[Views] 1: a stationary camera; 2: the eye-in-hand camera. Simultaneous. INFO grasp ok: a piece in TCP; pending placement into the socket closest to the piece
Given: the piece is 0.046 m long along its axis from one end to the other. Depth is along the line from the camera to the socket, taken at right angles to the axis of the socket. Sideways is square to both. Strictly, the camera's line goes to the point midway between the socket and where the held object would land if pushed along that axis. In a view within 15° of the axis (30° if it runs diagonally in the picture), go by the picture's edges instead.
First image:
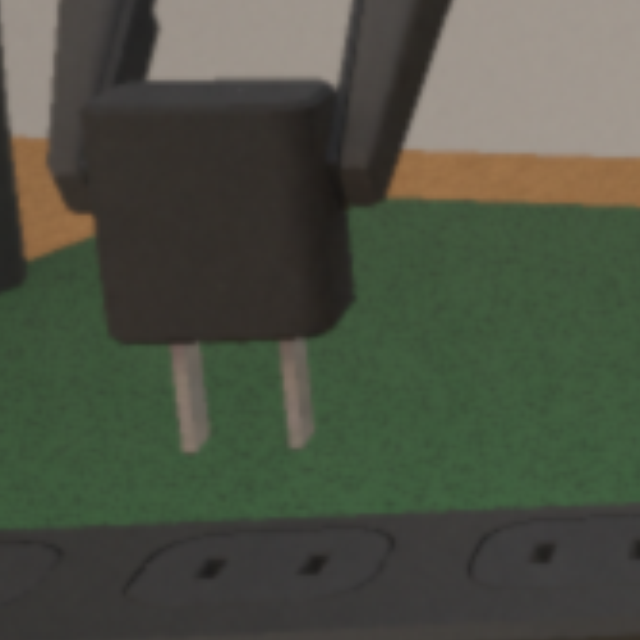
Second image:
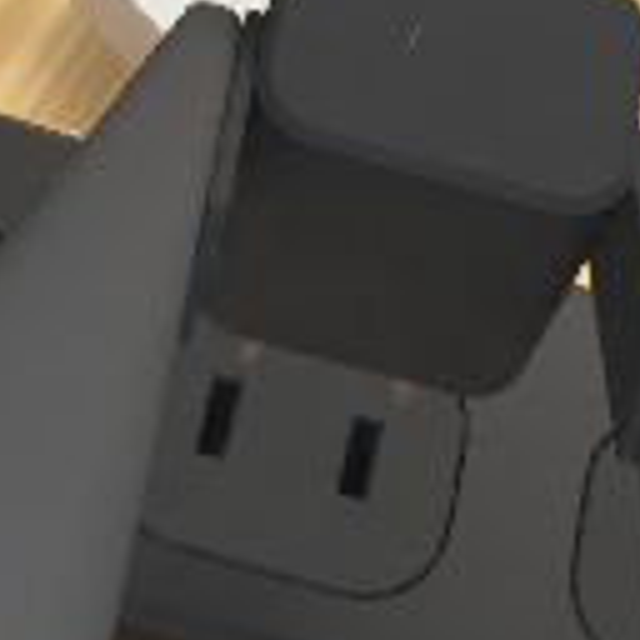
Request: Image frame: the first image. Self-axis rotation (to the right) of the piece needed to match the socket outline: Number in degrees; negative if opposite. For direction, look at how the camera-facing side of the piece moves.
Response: -1

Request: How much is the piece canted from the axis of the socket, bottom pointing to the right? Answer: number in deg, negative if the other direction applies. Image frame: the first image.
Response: 0

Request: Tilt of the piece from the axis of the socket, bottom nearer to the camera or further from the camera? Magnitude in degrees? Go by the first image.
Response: 0 degrees

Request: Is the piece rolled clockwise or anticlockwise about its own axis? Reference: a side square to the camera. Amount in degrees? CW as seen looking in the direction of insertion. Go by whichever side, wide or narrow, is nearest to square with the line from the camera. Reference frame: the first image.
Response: clockwise, 15 degrees
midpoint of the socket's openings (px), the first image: (263, 565)
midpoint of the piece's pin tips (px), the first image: (250, 444)
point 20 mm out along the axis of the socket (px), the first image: (247, 419)
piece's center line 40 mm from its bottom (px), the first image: (216, 136)
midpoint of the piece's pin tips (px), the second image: (328, 348)
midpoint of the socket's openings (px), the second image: (289, 436)
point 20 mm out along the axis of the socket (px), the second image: (336, 330)
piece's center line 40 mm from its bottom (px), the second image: (442, 90)
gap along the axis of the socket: 17 mm
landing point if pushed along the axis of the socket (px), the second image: (289, 435)
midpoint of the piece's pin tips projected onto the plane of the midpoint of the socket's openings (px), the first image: (263, 565)

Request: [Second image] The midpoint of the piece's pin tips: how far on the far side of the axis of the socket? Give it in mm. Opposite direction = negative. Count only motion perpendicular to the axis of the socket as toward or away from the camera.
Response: 0
